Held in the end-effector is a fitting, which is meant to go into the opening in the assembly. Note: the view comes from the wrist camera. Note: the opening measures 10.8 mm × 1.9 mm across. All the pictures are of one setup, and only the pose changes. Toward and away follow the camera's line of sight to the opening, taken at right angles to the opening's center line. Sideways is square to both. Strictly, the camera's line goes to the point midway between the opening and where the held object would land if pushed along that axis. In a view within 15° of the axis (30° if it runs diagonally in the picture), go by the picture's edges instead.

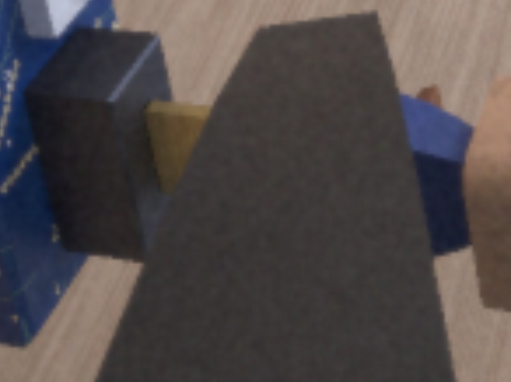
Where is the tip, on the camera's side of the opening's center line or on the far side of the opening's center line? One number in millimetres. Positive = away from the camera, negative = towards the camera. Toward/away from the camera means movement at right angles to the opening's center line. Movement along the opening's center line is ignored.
0.0

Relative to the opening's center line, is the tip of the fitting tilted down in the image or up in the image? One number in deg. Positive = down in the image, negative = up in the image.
0

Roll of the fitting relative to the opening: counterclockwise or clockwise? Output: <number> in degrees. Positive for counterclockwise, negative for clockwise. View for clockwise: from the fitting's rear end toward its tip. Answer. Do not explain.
0

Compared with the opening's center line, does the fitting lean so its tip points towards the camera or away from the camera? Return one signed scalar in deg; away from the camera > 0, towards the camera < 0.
0

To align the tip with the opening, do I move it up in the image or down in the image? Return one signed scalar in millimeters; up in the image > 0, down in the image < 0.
0.0

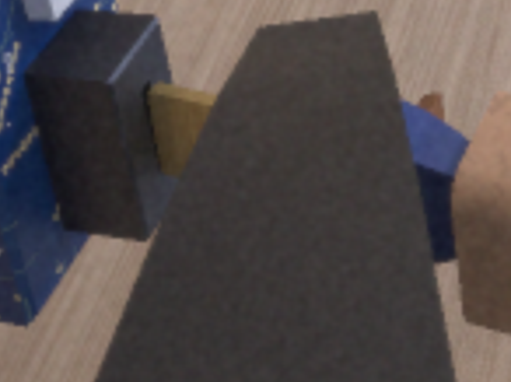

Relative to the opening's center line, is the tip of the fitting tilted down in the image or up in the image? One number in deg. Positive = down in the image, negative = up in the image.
-5

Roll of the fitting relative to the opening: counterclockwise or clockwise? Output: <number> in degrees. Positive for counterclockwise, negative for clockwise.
-1

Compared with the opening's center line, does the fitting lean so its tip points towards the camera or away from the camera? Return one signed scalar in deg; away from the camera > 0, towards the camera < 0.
2

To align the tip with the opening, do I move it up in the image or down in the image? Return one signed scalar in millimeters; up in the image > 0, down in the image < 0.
0.0

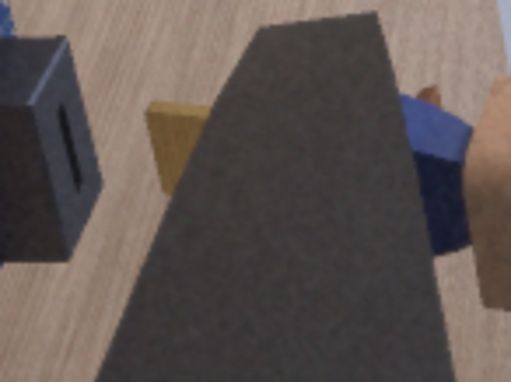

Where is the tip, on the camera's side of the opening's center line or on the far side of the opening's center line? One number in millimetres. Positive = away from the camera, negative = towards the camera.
0.1

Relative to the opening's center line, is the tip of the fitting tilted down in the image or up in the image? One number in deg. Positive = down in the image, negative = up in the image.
-6

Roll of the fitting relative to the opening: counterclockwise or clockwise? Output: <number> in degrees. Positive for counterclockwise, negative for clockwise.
-1

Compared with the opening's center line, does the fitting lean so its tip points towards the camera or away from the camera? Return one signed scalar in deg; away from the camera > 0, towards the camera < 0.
8

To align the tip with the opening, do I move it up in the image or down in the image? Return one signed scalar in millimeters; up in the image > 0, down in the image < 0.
0.0

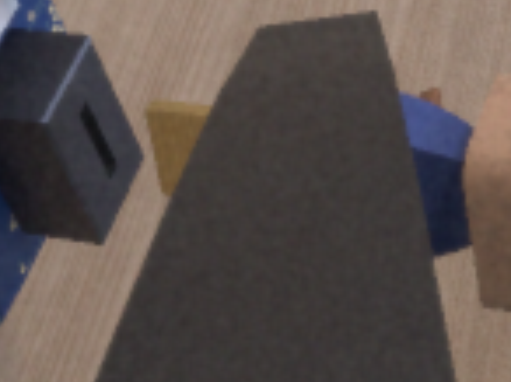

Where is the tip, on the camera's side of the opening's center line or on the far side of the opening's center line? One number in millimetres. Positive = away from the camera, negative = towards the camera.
0.0

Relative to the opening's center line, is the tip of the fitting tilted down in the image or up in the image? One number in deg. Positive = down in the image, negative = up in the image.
0

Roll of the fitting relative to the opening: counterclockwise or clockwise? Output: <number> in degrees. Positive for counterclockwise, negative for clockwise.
-16

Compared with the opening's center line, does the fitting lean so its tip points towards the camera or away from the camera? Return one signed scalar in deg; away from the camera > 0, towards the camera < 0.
0

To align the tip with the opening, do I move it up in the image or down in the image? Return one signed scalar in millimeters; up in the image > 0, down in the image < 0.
-0.1

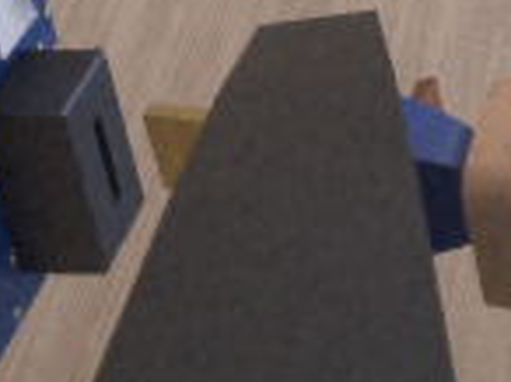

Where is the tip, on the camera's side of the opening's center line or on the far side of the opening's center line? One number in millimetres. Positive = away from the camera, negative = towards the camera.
-1.8

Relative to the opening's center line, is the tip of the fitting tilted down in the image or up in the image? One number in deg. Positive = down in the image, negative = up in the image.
-5

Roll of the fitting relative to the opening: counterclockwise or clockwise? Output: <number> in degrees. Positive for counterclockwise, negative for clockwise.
6

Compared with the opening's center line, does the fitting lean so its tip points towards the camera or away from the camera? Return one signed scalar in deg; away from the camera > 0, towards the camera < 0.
3

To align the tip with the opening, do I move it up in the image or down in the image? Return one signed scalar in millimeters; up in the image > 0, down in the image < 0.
-1.4

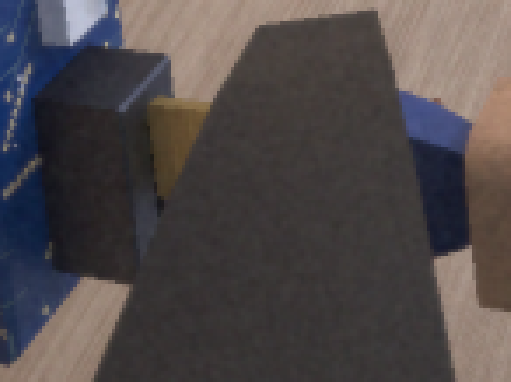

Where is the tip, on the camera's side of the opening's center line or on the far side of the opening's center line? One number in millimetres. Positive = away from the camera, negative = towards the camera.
-1.7

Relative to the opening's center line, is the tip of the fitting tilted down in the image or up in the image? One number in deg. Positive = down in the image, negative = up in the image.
1

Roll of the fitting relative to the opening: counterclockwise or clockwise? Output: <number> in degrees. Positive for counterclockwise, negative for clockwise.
-2

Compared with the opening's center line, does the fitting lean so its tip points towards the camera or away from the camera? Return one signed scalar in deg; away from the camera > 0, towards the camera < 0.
1

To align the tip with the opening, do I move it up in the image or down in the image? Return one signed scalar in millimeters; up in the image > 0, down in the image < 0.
-2.1

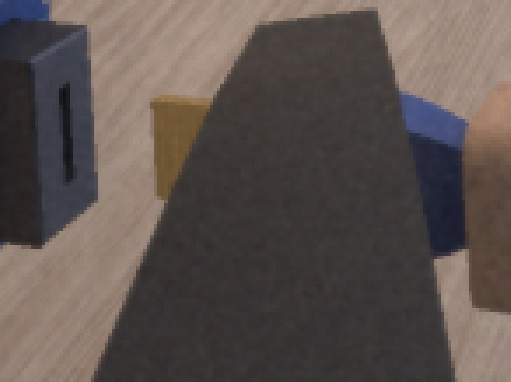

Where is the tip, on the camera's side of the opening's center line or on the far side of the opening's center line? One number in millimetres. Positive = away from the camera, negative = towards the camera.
0.0

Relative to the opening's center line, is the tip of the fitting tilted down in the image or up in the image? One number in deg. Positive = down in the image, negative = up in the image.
0

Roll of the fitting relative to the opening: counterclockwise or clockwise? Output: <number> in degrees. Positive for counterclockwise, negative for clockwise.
0

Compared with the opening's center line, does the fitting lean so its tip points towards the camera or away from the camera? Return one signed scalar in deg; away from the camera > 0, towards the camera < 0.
0

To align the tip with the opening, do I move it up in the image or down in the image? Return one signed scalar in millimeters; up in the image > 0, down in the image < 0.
0.0

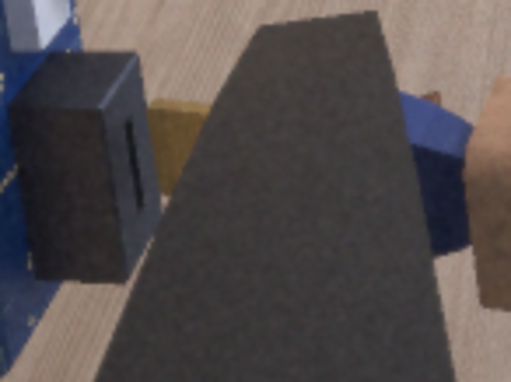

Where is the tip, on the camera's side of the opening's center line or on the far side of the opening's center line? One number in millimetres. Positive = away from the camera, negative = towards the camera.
-1.3

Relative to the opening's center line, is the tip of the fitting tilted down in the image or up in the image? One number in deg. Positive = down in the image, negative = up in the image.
-5

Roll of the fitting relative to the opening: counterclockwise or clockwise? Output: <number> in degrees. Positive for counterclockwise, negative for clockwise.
2

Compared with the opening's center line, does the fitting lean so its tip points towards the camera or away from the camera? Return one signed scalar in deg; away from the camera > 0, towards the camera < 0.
7

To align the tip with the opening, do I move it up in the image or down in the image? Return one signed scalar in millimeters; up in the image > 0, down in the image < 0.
-1.9
